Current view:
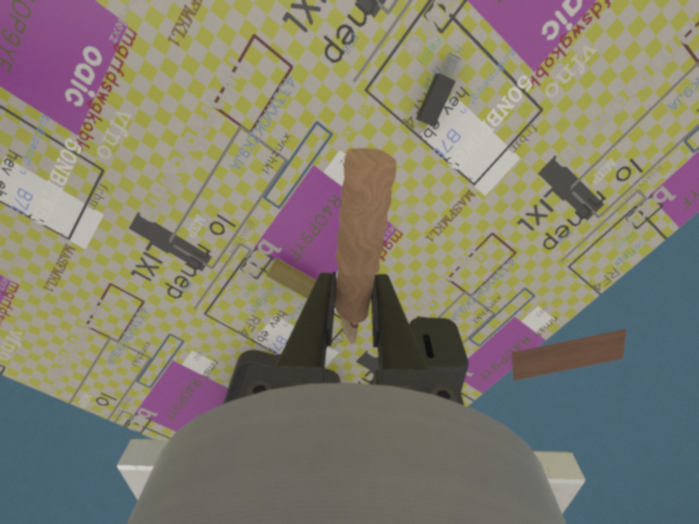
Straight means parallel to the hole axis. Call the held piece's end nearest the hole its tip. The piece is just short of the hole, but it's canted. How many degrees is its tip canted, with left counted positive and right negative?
+5°

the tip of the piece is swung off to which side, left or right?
left

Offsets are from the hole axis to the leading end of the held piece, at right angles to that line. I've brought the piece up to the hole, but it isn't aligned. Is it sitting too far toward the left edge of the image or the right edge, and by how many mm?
The left edge, 31.4 mm

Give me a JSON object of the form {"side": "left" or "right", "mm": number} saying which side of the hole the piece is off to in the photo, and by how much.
{"side": "left", "mm": 31.4}

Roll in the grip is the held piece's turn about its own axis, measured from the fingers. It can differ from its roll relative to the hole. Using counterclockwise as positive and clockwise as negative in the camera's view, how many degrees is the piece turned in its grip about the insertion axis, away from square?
+21°

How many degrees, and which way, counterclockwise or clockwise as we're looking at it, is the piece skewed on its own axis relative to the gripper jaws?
21 degrees counterclockwise

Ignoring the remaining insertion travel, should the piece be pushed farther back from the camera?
Yes.

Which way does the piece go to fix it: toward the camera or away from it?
Away from the camera, 5.0 mm.

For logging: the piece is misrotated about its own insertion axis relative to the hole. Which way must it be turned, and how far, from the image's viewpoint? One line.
clockwise 21 degrees

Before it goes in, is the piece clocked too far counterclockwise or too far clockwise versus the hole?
counterclockwise
